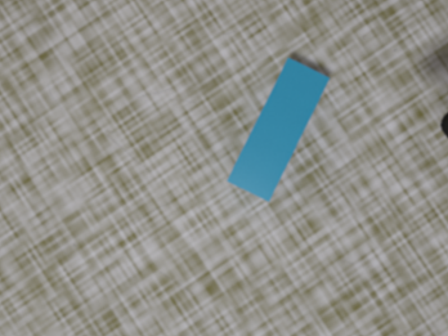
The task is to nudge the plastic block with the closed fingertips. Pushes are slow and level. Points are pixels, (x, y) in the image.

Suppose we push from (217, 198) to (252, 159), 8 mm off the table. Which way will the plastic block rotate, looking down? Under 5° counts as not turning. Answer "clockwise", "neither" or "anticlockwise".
neither
